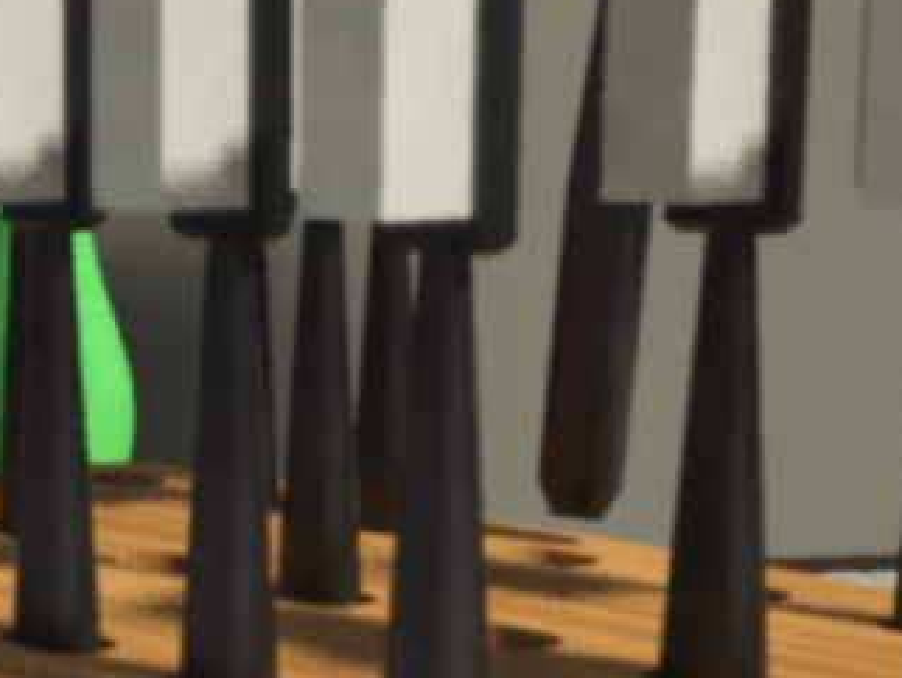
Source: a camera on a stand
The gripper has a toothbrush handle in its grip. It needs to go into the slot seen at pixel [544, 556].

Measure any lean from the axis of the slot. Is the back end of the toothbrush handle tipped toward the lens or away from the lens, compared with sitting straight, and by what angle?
Away from the lens, 4°
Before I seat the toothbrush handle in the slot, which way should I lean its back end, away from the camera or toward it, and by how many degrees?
Toward the camera, by 4 degrees.
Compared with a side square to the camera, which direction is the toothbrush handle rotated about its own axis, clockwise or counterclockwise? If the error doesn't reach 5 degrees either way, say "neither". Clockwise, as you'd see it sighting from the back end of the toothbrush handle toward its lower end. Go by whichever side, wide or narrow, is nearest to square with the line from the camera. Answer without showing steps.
clockwise
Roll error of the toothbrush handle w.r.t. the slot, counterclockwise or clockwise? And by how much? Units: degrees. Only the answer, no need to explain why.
13 degrees counterclockwise
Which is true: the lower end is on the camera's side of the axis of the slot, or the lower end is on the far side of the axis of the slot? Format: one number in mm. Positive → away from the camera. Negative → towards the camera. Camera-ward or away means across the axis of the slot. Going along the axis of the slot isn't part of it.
9
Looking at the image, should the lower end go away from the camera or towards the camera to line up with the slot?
towards
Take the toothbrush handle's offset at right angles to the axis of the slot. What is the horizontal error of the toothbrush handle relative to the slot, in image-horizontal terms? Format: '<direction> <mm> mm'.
right 3 mm
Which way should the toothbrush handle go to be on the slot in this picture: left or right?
left
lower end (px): (576, 517)
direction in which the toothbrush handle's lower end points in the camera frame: [-0.07, 0.99, 0.14]
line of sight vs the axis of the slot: 80 degrees
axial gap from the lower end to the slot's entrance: 3 mm
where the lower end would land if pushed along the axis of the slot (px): (575, 543)
